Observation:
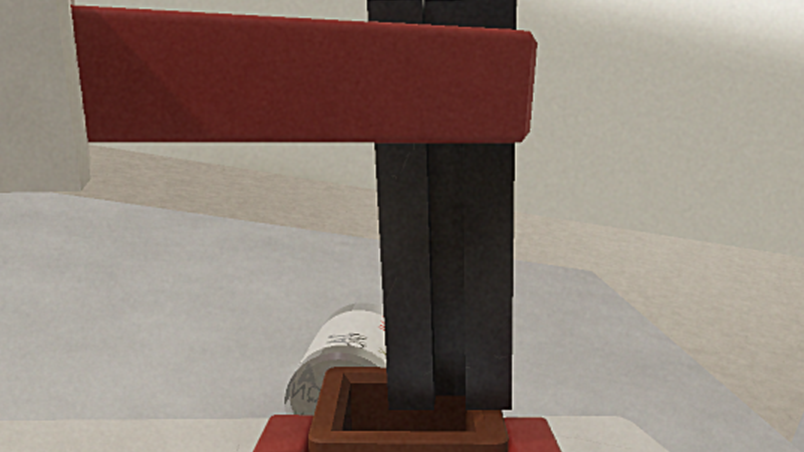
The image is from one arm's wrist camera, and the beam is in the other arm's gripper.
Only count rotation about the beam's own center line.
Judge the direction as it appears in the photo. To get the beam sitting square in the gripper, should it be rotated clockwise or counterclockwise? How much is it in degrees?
Counterclockwise, 25 degrees
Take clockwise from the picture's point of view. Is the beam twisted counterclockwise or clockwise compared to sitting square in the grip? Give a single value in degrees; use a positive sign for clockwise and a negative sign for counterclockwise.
25
